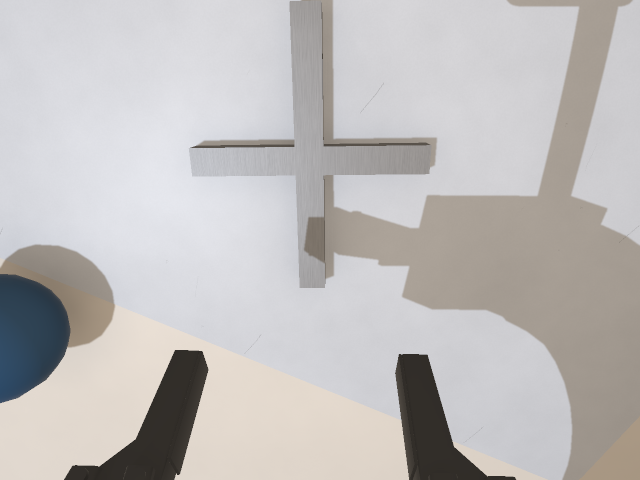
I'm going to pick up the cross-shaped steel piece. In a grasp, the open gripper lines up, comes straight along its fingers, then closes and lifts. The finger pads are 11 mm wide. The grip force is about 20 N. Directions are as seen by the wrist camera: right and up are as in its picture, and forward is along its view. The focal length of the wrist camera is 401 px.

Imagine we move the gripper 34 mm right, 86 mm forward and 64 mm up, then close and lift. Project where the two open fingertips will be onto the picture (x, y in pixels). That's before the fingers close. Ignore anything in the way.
(311, 198) and (428, 198)

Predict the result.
A finger hits the cross-shaped steel piece on the way in.
